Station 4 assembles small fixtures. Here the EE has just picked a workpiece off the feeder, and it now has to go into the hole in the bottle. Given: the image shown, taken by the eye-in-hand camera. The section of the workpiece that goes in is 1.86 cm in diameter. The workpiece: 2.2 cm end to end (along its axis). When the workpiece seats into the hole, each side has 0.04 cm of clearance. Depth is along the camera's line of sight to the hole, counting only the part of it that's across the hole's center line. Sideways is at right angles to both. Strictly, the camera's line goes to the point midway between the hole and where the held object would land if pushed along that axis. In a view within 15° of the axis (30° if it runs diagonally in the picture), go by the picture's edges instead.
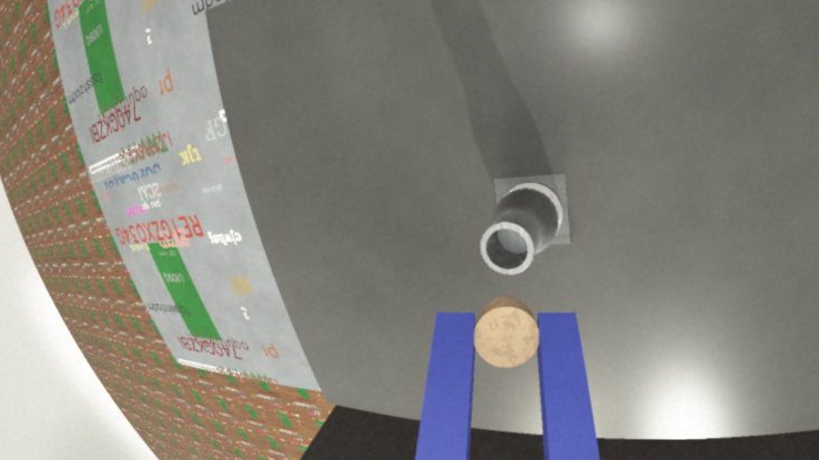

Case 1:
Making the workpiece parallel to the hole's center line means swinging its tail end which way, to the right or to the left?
left

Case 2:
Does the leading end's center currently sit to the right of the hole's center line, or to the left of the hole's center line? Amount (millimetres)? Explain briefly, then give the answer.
Leading end at (505, 314), hole at (506, 249)
Gap along the axis ≈ 51.9 mm
Pushed straight in, it lands at (531, 262)
Its miss has a component of 28.3 px to the right
Scale that way ≈ 2.22 px/mm
Offset = 28.3 / 2.22 = 12.7 mm
Answer: 12.7 mm right

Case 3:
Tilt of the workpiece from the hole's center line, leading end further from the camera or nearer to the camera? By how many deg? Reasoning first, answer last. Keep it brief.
Leading end at (505, 314)
20 mm back along its center line: (506, 335)
If it were straight, that would be at (490, 343)
The difference has a component of 13.8 px nearer to the camera
At about 2.71 px/mm, that's 13.8 / 2.71 = 5.1 mm
Its tail end leans asin(5.1 / 20) = 15° that way, so its leading end points further from the camera
Answer: 15° further
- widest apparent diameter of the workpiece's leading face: 41 px
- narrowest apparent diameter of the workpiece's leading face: 38 px
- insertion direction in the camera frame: [0.26, -0.27, 0.93]
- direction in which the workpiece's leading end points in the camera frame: [0.02, -0.12, 0.99]
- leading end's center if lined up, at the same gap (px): (472, 297)
